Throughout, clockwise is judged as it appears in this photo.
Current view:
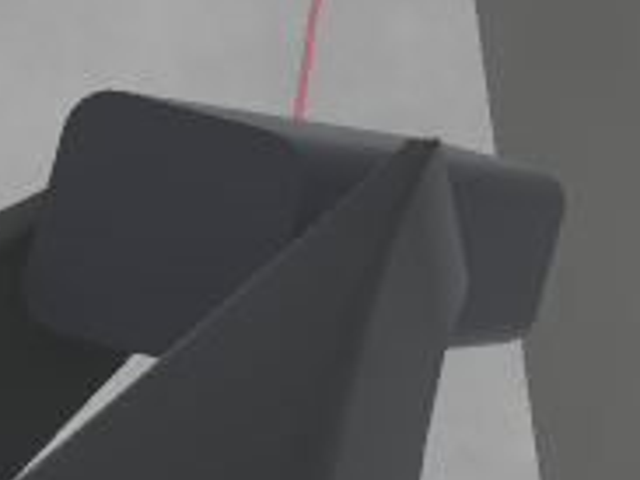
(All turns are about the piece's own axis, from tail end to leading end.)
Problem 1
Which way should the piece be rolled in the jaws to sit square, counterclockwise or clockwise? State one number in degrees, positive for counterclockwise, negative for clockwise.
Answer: 17
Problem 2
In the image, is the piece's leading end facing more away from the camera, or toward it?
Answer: away
